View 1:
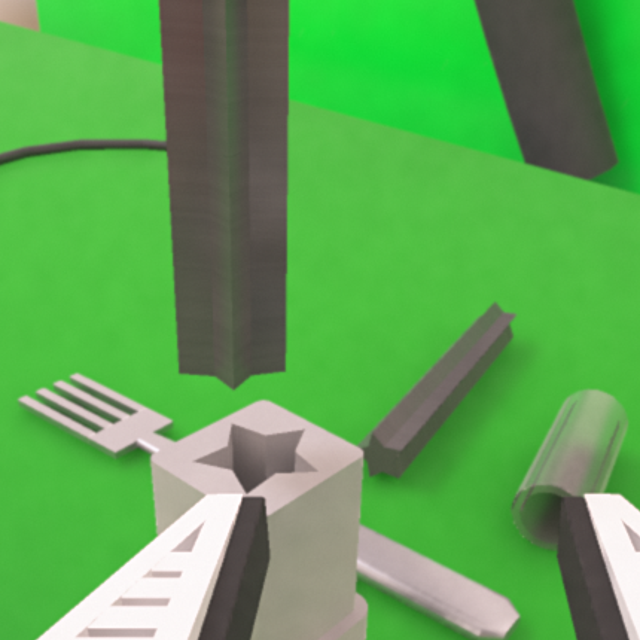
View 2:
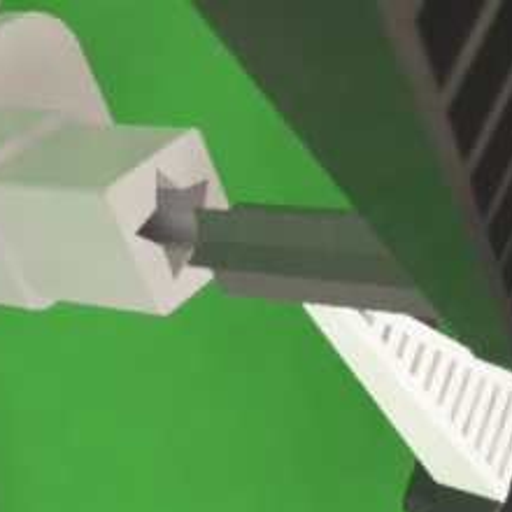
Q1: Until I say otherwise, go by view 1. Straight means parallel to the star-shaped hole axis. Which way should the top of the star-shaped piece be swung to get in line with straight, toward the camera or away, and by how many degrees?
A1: Toward the camera, 2.3°
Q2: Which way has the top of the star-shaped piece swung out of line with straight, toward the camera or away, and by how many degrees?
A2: Away from the camera, 2.3°
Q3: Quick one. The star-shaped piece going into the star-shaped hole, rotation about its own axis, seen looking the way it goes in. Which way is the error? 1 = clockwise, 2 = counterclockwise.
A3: 2
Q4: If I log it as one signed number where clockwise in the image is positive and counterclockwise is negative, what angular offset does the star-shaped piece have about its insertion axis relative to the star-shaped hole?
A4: -12.8°
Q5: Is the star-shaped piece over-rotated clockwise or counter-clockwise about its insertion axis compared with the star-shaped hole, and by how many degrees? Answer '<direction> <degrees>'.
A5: counter-clockwise 12.8
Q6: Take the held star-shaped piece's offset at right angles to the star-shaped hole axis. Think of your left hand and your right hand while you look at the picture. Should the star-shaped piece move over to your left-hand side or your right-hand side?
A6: It should move over to the right-hand side.
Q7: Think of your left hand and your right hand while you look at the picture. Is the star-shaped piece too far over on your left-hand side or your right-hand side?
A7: It's too far over on the left-hand side.
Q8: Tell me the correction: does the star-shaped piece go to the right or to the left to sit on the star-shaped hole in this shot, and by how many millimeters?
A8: To the right, 3.2 millimeters
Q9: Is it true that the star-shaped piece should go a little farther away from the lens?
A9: No
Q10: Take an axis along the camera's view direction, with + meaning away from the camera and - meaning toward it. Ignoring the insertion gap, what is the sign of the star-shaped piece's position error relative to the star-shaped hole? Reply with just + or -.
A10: +
